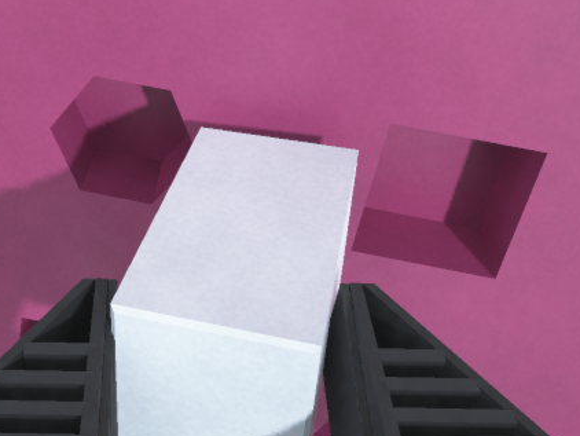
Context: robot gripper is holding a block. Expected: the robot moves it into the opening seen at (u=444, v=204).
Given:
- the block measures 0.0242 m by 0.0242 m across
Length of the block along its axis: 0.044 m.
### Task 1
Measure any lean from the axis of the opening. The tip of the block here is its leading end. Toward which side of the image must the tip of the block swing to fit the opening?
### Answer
Left

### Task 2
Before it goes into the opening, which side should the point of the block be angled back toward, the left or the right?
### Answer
It should be angled back toward the left.

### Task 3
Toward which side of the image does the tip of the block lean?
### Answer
Right

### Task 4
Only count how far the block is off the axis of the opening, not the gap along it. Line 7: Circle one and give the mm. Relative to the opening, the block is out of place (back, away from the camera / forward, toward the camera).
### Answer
Forward, toward the camera, 8.4 mm

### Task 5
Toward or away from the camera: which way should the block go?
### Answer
Away from the camera

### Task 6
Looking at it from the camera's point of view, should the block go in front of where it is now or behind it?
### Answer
behind

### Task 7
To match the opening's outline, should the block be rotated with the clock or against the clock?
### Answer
with

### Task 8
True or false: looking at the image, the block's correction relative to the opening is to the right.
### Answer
True
